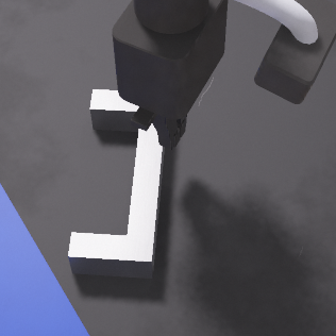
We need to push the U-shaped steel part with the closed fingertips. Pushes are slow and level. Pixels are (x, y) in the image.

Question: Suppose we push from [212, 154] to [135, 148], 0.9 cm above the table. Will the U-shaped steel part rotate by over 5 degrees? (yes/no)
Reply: yes
